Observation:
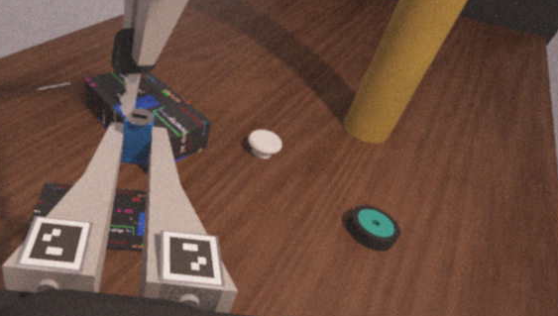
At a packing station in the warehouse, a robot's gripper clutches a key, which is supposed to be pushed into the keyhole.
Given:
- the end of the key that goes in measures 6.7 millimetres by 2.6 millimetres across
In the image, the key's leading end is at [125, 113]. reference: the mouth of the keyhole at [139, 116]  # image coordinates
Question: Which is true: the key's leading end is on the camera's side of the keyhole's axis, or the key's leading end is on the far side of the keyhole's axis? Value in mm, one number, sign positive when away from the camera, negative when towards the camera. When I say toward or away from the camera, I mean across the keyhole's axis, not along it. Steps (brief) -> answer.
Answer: Leading end at [125, 113], keyhole at [139, 116]
Gap along the axis ≈ 0.4 mm
Pushed straight in, it lands at [125, 114]
Its miss has a component of 0.8 px away from the camera
Scale that way ≈ 1.32 px/mm
Offset = 0.8 / 1.32 = 0.6 mm
Final answer: 0.6

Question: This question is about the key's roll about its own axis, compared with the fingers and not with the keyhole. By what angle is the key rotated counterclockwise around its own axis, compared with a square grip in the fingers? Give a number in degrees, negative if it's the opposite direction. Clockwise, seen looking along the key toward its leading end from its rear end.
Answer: 0

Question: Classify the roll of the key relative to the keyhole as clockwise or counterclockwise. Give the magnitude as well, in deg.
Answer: 31° counterclockwise

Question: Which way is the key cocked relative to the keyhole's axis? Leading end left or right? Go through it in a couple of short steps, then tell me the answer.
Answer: Leading end at [125, 113]
20 mm back along its center line: [131, 75]
If it were straight, that would be at [128, 75]
The difference has a component of 3.6 px right
At about 2.38 px/mm, that's 3.6 / 2.38 = 1.5 mm
Its rear end leans asin(1.5 / 20) = 4° that way, so its leading end points left
Final answer: left

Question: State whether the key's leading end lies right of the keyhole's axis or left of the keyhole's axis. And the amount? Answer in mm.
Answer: 6.7 mm left

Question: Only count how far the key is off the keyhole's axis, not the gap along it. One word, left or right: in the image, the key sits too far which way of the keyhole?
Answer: left
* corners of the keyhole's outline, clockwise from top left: [132, 113], [147, 115], [146, 119], [131, 117]
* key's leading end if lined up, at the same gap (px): [139, 115]
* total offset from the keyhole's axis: 6.7 mm
